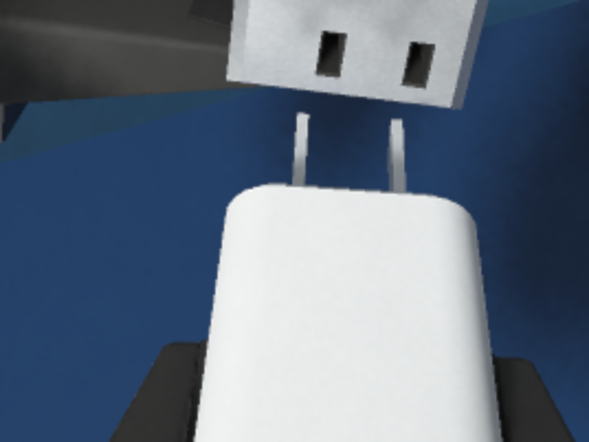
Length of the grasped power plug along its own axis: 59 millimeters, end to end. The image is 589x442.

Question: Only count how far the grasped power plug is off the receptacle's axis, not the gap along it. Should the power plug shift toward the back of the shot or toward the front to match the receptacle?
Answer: Toward the front
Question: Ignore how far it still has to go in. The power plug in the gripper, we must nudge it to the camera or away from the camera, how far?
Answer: To the camera, 3.4 mm.
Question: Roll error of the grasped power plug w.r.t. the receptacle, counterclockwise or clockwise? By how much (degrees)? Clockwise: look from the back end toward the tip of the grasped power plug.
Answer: counterclockwise, 4°
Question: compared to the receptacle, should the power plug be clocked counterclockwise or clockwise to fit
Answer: clockwise
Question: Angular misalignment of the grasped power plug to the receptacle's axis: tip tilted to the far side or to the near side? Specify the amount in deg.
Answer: 0°
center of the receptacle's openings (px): (374, 60)
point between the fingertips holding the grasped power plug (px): (346, 366)
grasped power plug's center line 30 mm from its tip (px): (346, 336)
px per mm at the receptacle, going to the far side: 5.3
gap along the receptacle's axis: 10.5 mm
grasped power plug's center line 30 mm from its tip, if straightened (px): (346, 336)
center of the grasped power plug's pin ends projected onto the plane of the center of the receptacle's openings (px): (349, 77)
